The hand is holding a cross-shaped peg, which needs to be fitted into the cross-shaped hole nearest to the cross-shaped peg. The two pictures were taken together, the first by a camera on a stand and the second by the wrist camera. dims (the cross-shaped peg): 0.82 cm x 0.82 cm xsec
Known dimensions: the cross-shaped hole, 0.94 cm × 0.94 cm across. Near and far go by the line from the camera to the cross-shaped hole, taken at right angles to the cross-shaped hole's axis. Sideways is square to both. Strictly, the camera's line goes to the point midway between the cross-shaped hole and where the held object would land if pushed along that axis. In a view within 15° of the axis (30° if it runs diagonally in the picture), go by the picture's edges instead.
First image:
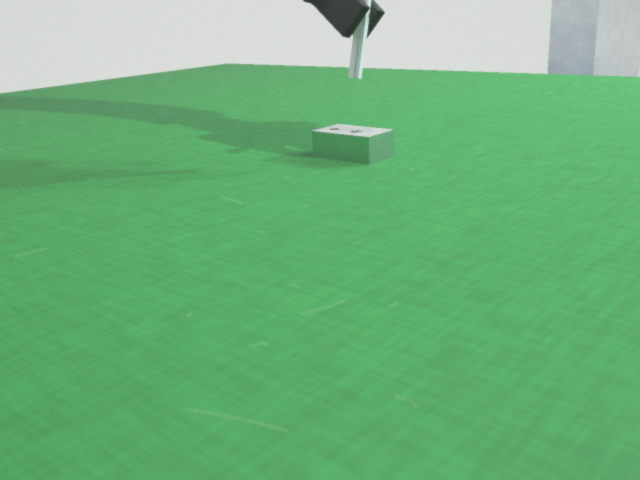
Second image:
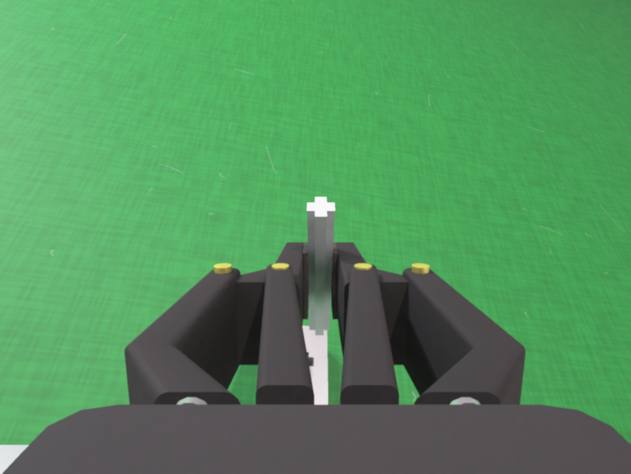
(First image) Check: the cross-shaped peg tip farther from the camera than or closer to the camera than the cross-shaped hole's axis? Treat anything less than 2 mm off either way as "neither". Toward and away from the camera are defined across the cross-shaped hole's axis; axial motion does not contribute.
neither
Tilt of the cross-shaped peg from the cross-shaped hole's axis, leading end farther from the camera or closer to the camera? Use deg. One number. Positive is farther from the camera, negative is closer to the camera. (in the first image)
-8
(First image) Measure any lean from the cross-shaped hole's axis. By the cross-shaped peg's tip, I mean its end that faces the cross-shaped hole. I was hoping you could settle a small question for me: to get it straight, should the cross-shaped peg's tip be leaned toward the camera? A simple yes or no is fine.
No
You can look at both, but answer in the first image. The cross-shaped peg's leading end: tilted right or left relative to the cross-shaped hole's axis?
left
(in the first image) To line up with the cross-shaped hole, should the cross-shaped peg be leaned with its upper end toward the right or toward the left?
Its upper end should be leaned toward the left.
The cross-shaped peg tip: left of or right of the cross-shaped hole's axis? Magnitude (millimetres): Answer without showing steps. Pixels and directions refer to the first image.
0.0 mm
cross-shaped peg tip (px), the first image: [354, 78]
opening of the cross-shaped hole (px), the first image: [356, 131]
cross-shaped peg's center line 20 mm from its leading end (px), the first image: [358, 46]
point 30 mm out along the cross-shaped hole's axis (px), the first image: [355, 85]
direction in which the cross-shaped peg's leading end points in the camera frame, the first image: [-0.11, 0.97, 0.21]
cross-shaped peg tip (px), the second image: [319, 326]
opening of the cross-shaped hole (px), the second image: [304, 361]
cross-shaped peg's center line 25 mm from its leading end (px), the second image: [319, 291]
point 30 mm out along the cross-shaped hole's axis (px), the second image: [317, 331]
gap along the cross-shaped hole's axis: 34.6 mm
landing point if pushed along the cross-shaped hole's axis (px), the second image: [304, 361]
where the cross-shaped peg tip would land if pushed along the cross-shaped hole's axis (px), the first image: [356, 131]
